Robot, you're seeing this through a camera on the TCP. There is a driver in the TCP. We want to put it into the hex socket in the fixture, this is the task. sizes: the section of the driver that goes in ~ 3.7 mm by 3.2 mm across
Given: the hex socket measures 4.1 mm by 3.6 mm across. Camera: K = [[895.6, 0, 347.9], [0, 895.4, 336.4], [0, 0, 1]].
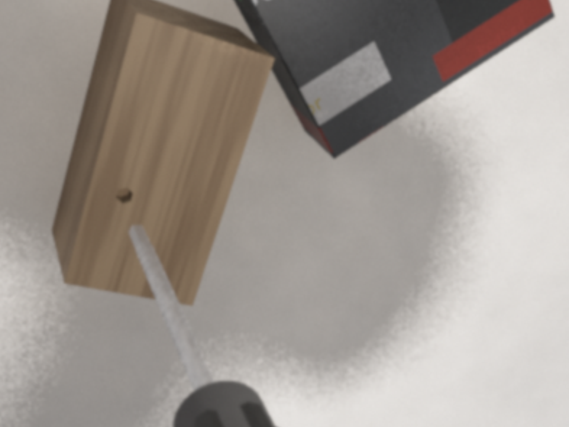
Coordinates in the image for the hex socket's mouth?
(124, 195)

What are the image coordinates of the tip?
(136, 231)

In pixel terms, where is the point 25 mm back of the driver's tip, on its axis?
(157, 279)

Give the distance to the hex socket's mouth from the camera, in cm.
22.3 cm

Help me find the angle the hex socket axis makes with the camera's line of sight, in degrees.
22.5

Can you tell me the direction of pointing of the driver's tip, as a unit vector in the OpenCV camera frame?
[-0.36, -0.48, 0.80]

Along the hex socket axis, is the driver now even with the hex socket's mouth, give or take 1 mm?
no

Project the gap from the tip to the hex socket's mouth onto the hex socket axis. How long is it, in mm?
19.4 mm

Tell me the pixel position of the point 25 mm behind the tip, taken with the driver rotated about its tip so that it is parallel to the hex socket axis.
(157, 280)

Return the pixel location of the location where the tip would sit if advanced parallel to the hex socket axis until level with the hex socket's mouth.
(123, 199)

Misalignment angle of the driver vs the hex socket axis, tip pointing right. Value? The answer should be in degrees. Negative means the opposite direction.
-0.2

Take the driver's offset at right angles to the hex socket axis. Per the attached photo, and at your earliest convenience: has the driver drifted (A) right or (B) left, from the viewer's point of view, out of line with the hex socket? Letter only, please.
B

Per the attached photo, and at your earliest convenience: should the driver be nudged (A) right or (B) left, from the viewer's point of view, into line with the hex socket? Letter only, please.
A

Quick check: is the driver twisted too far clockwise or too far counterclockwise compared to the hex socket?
clockwise

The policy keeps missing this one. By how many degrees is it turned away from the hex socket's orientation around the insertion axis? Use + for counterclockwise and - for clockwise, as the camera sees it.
-15.9°

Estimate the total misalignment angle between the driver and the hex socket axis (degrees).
0.6
